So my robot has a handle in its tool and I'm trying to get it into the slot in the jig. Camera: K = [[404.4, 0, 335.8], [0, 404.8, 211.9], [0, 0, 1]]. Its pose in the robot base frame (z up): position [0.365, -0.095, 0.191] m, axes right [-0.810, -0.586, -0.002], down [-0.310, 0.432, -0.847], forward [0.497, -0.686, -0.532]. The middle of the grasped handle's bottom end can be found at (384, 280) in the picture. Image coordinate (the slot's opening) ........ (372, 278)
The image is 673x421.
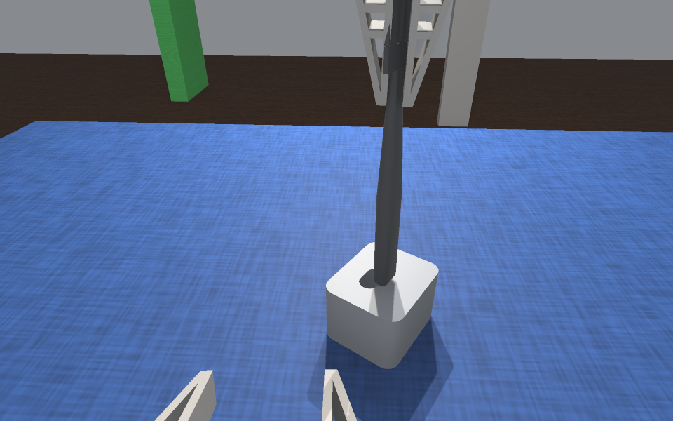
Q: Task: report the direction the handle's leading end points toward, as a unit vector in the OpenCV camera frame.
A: [0.02, 0.83, 0.56]
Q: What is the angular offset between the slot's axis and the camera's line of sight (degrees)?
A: 49
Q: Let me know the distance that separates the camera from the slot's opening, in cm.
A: 23.4 cm
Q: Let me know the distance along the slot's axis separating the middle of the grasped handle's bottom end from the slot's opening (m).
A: 0.0003
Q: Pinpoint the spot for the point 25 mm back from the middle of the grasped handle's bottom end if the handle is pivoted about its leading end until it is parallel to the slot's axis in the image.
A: (387, 245)
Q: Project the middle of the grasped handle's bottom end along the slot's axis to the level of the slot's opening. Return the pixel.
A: (384, 281)
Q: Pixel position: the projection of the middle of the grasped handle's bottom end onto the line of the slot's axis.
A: (372, 278)
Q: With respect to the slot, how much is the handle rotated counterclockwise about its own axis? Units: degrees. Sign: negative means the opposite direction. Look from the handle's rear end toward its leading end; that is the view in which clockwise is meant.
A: 1
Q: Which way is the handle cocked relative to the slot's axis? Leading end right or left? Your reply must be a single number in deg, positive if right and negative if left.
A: 1
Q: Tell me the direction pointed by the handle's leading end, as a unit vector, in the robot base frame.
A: [0.00, -0.04, -1.00]
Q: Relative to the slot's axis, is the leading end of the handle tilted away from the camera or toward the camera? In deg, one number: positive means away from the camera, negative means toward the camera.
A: 2
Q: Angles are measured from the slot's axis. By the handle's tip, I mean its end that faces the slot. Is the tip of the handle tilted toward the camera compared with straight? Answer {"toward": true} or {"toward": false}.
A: {"toward": false}
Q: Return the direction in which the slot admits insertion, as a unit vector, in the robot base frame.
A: [0.00, 0.00, -1.00]
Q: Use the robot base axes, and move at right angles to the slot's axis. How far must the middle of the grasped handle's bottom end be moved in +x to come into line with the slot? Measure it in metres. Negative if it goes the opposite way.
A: 0.0069
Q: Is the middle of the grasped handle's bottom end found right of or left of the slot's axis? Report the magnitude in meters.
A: 0.0070 m right
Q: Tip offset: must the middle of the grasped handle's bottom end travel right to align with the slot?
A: No
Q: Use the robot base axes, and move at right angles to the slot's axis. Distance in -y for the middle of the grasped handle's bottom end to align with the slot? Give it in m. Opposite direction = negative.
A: -0.0020
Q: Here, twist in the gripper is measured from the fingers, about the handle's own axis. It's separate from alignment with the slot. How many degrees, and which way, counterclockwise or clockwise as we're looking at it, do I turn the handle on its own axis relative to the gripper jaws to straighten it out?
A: 27 degrees counterclockwise
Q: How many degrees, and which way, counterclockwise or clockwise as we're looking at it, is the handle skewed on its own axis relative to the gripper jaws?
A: 27 degrees clockwise
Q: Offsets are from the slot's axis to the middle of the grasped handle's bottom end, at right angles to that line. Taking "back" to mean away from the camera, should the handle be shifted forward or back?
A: back
